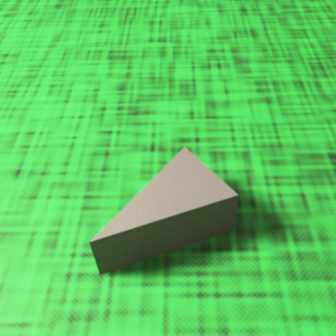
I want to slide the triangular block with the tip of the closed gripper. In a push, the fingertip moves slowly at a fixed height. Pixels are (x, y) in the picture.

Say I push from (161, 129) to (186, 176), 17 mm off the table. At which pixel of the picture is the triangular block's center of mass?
(174, 209)

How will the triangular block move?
It slides, and turns clockwise by about 25° (seen from above).
